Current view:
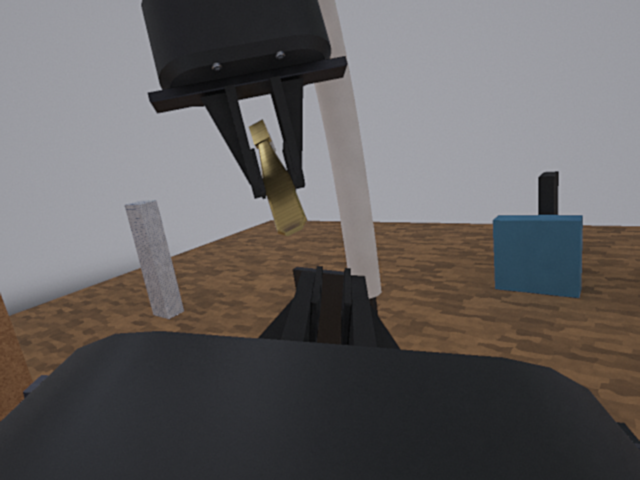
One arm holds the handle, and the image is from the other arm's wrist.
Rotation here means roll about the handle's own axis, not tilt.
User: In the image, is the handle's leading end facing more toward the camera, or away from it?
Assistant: toward
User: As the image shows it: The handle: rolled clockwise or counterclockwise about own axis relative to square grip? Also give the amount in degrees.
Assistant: counterclockwise, 18 degrees
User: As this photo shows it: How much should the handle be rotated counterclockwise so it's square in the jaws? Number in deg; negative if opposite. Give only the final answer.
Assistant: -18
